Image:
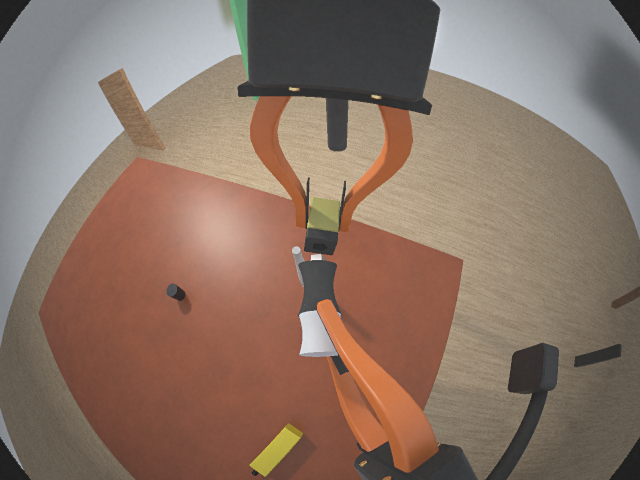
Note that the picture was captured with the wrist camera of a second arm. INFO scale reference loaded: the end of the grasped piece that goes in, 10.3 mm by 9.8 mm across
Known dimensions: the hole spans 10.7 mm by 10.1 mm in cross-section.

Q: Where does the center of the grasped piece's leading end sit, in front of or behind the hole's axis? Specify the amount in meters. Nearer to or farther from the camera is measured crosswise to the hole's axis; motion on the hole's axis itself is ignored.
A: Behind, 0.0016 m

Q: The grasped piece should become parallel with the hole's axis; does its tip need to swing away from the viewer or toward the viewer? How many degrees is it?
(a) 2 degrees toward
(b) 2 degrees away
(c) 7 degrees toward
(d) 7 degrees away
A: c

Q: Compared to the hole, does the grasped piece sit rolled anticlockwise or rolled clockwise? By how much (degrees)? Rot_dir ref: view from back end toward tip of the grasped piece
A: Hard to tell from this view: somewhere between 14 degrees clockwise and 15 degrees anticlockwise. I'd look again from closer, or from another side.

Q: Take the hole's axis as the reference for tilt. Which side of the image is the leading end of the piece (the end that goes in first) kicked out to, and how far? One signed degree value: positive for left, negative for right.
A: 8°

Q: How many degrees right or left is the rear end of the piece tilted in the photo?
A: 8° right.

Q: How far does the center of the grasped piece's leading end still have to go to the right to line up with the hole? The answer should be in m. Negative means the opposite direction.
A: 0.0008
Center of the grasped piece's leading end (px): (317, 257)
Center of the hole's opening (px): (319, 247)
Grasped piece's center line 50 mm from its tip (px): (321, 336)
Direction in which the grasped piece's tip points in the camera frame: [-0.04, -0.80, 0.60]
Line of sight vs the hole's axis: 61 degrees
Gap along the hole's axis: 0.0070 m
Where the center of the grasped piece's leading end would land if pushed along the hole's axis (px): (318, 248)
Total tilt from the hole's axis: 10 degrees
